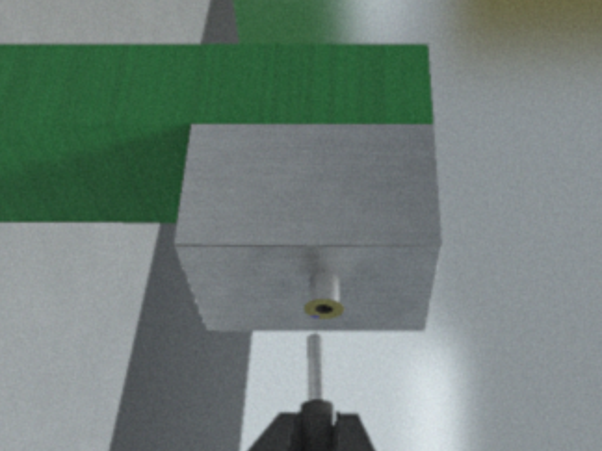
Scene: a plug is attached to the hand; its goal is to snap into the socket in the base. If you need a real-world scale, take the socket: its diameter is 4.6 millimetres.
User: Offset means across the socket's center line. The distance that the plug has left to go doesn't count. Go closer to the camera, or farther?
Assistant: Closer.
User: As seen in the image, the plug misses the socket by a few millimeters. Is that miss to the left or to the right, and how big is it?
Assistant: To the left, 2.0 mm
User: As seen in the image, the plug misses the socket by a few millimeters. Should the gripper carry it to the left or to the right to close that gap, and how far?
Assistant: To the right, 2.0 mm
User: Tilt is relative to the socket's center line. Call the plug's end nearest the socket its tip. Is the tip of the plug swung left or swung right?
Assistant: It's swung left.
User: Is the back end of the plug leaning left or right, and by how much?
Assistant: Right, 3°
